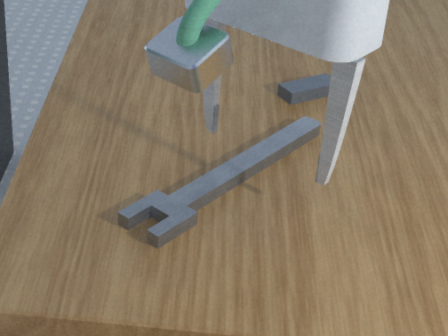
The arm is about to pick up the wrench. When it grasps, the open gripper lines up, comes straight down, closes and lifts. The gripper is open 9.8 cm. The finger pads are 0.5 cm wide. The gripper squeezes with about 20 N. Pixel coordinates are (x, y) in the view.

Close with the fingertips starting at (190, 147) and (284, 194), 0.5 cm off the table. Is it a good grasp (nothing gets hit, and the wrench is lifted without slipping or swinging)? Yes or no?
Yes
